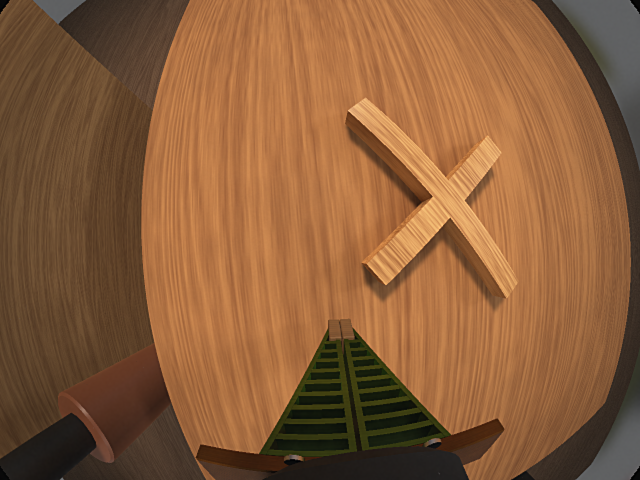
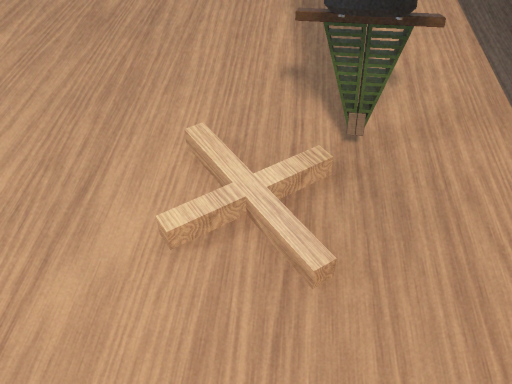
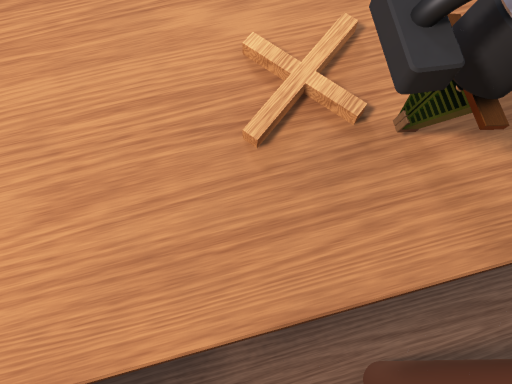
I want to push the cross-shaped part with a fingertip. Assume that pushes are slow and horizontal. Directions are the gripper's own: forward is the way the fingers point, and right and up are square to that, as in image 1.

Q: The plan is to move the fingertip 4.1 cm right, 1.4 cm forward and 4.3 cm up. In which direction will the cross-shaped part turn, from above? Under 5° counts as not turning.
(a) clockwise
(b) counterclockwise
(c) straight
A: c

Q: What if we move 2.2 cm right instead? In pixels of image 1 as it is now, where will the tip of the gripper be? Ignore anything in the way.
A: [378, 331]

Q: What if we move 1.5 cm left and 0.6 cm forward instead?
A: [310, 329]

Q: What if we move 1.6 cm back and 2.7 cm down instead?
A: [340, 390]

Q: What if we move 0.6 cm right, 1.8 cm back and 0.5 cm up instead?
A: [356, 347]
